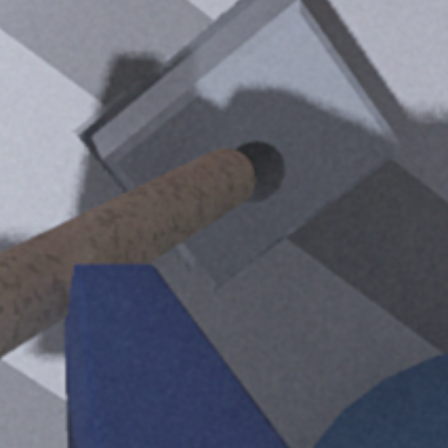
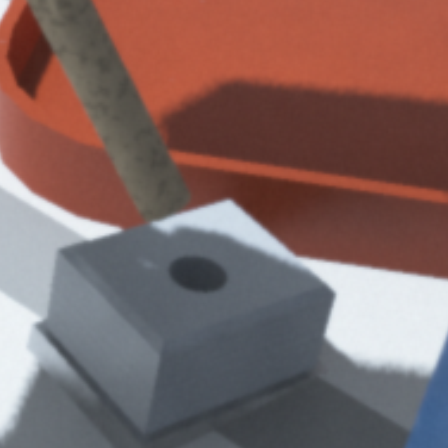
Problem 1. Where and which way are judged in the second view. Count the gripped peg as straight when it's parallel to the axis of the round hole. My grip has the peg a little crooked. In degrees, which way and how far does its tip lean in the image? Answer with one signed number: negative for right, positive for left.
-34°
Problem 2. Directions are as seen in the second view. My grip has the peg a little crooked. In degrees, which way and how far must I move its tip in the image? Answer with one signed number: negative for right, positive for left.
34°
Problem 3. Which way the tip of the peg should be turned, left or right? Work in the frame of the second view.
It should be turned to the left.
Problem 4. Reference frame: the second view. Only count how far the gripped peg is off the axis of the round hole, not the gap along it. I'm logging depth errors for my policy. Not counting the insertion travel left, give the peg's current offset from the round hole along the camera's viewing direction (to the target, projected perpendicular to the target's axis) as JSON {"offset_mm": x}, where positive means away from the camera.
{"offset_mm": 1}
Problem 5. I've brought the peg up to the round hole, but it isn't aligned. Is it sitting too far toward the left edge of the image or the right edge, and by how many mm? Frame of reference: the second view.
The left edge, 5 mm
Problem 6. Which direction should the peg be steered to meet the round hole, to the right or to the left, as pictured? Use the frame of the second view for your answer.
It should be steered to the right.
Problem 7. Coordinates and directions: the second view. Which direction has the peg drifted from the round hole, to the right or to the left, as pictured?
It has drifted to the left.
